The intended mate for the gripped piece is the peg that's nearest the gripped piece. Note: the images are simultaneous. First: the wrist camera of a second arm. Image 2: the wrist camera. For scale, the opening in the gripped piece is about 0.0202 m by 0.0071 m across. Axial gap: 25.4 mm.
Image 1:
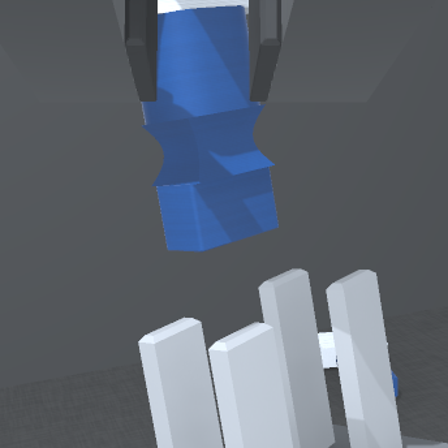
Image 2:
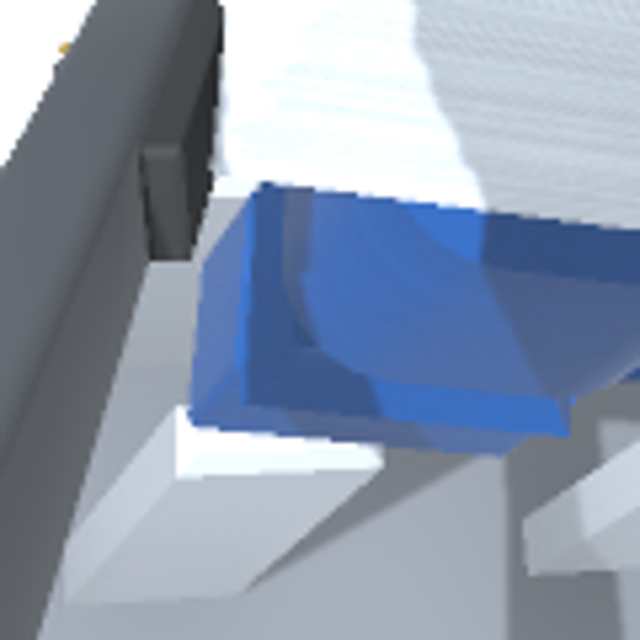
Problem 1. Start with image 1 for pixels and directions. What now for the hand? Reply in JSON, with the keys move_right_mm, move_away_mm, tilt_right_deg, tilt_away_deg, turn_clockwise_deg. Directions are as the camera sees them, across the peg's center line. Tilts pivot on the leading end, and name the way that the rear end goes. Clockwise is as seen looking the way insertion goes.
{"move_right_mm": 0.1, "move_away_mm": 0.1, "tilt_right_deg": 0, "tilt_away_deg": 0, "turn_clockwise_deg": -8}
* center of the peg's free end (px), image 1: (240, 332)
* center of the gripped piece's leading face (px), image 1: (224, 238)
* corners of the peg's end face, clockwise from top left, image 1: (215, 341), (254, 322), (263, 323), (225, 342)
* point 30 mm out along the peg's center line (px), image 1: (221, 221)
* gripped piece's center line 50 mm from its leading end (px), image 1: (192, 47)
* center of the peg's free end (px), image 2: (284, 432)
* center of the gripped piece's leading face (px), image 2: (356, 357)
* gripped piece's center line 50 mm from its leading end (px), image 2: (556, 151)
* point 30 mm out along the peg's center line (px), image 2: (372, 341)
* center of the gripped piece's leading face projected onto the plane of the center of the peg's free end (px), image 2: (283, 432)
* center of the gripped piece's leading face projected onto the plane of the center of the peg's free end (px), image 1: (240, 332)
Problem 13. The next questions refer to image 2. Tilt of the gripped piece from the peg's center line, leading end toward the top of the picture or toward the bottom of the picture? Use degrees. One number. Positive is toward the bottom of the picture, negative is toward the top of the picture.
0.0
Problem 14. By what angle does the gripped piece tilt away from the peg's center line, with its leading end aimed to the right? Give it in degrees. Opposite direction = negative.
-0.2
